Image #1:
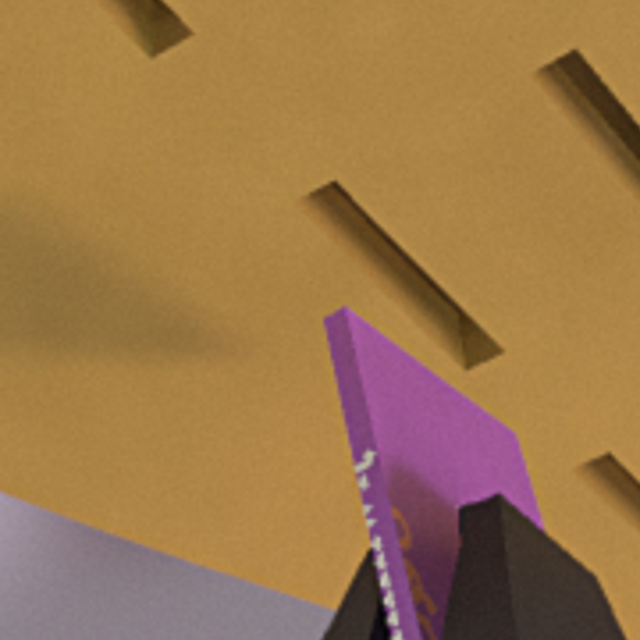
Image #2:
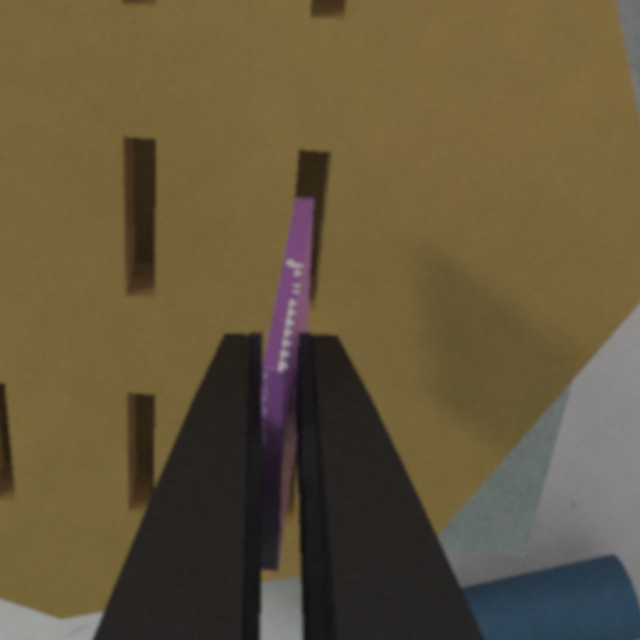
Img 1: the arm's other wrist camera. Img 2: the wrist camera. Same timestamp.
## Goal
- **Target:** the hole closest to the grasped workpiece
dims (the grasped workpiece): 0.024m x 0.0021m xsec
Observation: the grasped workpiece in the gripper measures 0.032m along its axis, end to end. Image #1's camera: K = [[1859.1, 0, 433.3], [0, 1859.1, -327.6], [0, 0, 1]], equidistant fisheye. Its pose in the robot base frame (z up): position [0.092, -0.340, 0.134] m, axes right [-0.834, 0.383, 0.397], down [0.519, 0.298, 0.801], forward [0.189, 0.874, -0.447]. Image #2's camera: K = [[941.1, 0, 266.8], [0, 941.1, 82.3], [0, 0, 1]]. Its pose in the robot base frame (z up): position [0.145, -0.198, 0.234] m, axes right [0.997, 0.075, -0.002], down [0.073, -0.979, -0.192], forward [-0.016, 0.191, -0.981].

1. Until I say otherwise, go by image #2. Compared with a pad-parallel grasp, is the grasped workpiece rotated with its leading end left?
no

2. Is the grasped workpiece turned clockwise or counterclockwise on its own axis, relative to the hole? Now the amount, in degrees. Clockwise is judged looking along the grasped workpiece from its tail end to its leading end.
2° counterclockwise

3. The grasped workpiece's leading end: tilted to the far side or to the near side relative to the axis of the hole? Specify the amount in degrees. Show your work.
Leading end at (301, 283)
30 mm back along its center line: (273, 459)
If it were straight, that would be at (296, 485)
The difference has a component of 22.3 px to the near side
At about 7.42 px/mm, that's 22.3 / 7.42 = 3.0 mm
Its tail end leans asin(3.0 / 30) = 6° that way, so its leading end points to the far side
=> 6° to the far side

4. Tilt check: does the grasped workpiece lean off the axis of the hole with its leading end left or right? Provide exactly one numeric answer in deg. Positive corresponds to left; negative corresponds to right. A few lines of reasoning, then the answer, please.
Leading end at (301, 283)
30 mm back along its center line: (273, 459)
If it were straight, that would be at (296, 485)
The difference has a component of 23.2 px left
At about 10.53 px/mm, that's 23.2 / 10.53 = 2.2 mm
Its tail end leans asin(2.2 / 30) = 4° that way, so its leading end points right
=> -4

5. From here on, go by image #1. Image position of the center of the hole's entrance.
(403, 281)

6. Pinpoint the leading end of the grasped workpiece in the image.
(423, 378)

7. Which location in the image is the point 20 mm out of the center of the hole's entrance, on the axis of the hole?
(420, 462)

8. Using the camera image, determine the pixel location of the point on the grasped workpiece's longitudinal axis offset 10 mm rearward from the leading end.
(448, 474)

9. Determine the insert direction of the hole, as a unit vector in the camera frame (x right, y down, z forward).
[-0.08, -0.45, 0.89]

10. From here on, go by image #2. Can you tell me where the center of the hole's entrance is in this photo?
(307, 234)

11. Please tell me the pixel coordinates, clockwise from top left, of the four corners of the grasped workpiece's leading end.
(296, 196), (313, 198), (305, 364), (289, 362)

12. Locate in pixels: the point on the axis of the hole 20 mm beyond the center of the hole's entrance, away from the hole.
(305, 336)

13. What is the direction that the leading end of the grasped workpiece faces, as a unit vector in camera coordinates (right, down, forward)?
[0.12, -0.36, 0.93]

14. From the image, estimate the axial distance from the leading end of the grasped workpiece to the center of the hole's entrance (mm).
11.2

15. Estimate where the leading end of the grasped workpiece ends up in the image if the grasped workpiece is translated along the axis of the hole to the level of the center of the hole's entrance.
(302, 230)

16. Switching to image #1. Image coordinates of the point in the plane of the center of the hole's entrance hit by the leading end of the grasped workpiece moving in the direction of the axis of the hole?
(414, 281)
